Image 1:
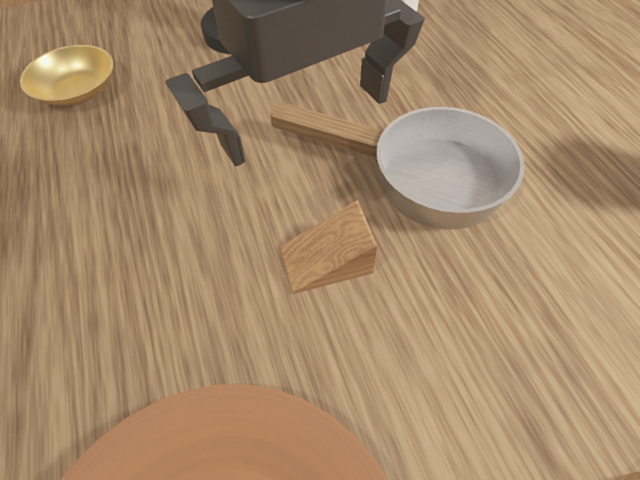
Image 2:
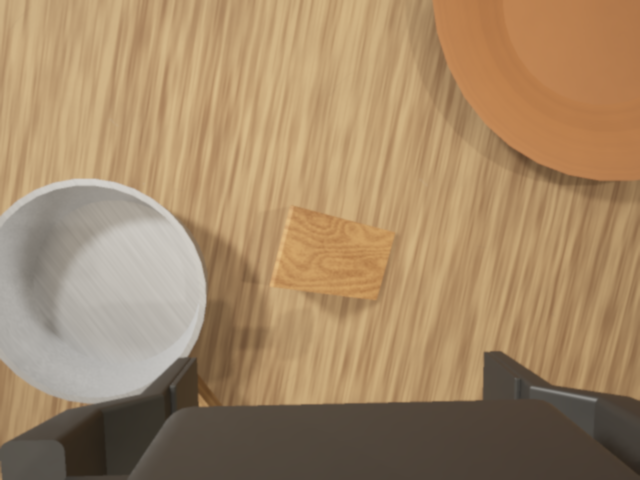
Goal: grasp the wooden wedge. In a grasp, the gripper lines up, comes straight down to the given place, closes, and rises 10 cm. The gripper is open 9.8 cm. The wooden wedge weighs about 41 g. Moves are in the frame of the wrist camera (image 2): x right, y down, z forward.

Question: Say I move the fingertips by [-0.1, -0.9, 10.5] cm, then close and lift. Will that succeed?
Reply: No

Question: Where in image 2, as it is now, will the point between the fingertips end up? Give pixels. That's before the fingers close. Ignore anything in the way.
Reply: [331, 308]

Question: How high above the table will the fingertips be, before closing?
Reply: 1.8 cm

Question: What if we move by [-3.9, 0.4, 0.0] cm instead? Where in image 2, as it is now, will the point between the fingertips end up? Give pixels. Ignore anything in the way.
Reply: [228, 398]

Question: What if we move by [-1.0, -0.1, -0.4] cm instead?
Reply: [311, 386]
